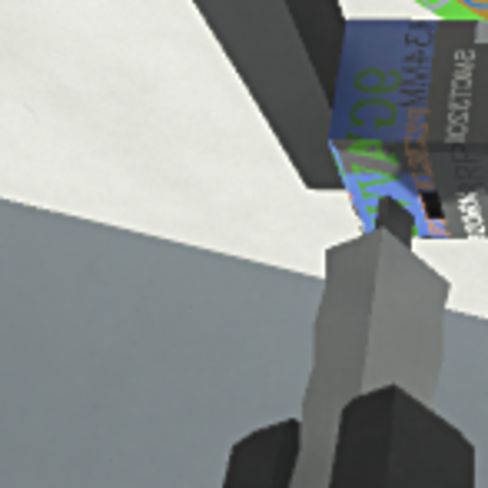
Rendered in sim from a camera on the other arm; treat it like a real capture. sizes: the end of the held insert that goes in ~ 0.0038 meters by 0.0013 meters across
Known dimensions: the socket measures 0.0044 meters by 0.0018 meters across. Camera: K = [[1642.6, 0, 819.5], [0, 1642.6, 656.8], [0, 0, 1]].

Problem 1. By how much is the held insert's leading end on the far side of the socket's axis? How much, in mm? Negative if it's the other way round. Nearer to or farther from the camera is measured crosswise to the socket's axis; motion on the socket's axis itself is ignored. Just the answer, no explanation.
-1.3
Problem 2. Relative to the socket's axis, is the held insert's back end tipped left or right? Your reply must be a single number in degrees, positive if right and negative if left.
0
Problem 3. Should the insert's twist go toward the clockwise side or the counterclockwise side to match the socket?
clockwise
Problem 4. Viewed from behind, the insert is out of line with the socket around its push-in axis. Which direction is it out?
Counterclockwise
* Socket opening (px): x=432, y=204
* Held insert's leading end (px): x=397, y=206
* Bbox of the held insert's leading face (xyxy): [378, 193, 415, 220]
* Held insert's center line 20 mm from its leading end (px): x=374, y=379
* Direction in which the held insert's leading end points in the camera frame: [0.00, -0.92, 0.40]
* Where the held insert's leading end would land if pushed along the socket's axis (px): x=399, y=190
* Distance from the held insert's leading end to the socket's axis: 3.5 mm
